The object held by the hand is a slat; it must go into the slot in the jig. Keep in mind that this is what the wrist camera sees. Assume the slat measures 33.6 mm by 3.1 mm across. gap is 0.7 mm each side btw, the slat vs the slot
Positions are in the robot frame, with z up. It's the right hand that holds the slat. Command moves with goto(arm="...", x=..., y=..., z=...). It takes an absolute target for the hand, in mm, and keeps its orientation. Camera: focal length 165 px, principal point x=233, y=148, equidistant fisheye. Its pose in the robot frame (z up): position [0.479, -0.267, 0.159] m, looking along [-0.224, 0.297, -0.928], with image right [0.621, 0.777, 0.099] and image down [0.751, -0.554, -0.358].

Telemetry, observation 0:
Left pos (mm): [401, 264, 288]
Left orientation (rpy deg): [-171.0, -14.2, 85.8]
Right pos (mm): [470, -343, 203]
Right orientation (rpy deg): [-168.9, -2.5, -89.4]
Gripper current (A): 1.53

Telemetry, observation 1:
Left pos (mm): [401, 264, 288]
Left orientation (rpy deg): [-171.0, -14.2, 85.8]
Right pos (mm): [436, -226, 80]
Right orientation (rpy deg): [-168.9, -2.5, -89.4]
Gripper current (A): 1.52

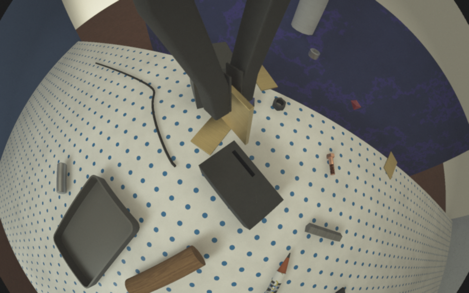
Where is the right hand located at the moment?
[436, -226, 80]
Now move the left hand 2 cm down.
goto(arm="left", x=401, y=264, z=268)
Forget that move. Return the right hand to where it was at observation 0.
goto(arm="right", x=470, y=-343, z=203)
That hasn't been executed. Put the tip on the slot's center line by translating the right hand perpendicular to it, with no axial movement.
goto(arm="right", x=458, y=-225, z=80)
